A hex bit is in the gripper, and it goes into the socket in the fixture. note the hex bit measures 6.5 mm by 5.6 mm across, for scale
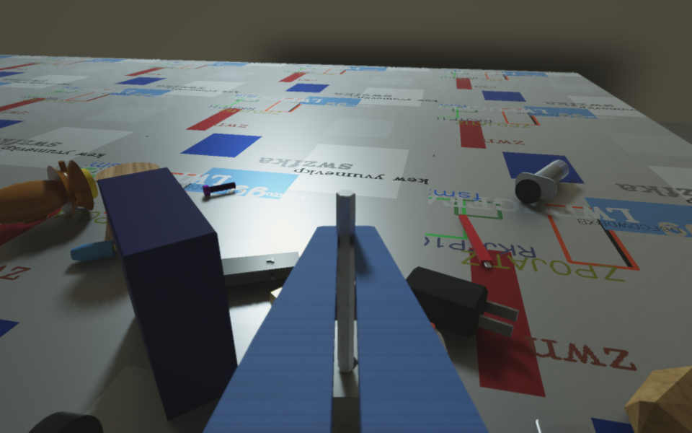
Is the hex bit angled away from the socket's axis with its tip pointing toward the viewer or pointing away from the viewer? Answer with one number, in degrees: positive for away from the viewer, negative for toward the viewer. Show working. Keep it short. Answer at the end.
If it were straight, the hex bit would be seen about 44° from end-on
It's seen about 43° from end-on
Its top leans 44 - 43 = 1° toward the viewer, so its tip points away from the viewer
Final answer: 1

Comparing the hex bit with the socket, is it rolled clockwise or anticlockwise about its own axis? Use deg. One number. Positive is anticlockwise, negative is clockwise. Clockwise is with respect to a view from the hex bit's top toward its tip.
-6

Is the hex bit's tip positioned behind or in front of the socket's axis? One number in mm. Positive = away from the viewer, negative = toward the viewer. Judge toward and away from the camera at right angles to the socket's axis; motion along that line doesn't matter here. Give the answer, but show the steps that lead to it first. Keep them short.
Tip at x=345, y=367, socket at x=349, y=362
Gap along the axis ≈ 0.6 mm
Pushed straight in, it lands at x=345, y=368
Its miss has a component of 5.8 px toward the viewer
Scale that way ≈ 1.88 px/mm
Offset = 5.8 / 1.88 = 3.1 mm
Final answer: -3.1

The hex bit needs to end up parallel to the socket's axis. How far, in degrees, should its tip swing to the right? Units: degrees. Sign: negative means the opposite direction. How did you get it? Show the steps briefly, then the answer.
Tip at x=345, y=367
50 mm back along its center line: x=345, y=262
If it were straight, that would be at x=345, y=262
The difference has a component of 0.2 px to the right
At about 2.87 px/mm, that's 0.2 / 2.87 = 0.1 mm
Its top leans asin(0.1 / 50) = 0° that way
Final answer: 0
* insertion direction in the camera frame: [0.00, 0.89, 0.46]
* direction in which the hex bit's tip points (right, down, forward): [0.00, 0.89, 0.46]
